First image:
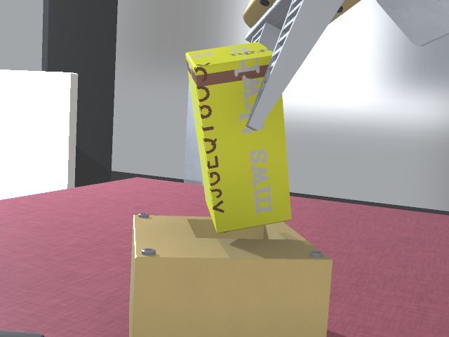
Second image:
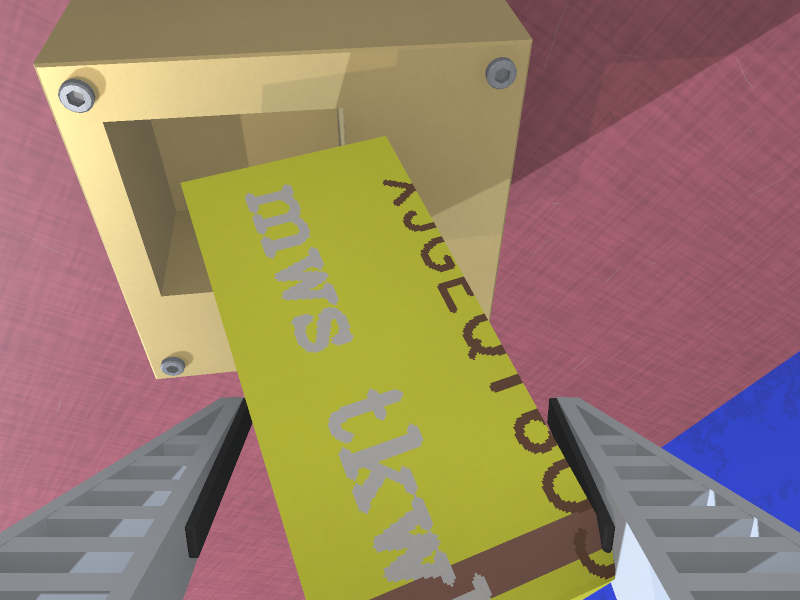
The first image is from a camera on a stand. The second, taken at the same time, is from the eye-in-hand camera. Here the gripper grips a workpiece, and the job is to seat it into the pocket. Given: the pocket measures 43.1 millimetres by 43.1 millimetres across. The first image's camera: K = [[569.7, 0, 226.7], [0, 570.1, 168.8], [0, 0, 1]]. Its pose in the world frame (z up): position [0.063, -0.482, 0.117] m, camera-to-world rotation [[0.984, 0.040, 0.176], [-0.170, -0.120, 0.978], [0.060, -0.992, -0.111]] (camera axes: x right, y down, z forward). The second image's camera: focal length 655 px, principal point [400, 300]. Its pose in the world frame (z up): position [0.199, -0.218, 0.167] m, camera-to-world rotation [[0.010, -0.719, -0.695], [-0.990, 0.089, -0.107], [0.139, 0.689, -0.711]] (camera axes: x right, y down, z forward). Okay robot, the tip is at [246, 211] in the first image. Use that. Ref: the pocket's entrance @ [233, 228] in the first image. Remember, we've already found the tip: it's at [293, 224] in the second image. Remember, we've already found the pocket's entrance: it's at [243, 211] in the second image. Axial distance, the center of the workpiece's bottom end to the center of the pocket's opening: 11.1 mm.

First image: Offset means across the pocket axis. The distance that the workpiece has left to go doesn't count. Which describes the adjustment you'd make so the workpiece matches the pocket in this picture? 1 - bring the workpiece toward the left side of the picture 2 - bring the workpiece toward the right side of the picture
1
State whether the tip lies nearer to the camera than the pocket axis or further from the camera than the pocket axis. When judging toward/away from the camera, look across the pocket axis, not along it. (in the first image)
Nearer
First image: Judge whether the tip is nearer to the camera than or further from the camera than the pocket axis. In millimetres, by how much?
9 mm nearer
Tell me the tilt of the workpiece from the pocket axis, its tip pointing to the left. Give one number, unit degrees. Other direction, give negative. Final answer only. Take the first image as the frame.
-9
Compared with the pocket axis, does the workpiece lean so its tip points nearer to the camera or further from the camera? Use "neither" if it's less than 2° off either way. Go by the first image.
Further
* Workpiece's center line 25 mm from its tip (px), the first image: [241, 164]
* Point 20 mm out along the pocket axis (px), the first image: [235, 189]
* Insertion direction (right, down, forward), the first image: [-0.06, 0.99, 0.11]
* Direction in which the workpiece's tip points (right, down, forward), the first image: [0.11, 0.92, 0.38]
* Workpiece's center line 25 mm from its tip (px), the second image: [336, 329]
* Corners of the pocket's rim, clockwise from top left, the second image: [102, 122], [343, 108], [352, 279], [161, 296]
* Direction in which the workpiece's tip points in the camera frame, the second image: [-0.38, -0.78, 0.50]
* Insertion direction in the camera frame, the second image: [-0.14, -0.69, 0.71]
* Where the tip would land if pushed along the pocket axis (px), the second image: [292, 190]
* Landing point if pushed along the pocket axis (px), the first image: [245, 233]
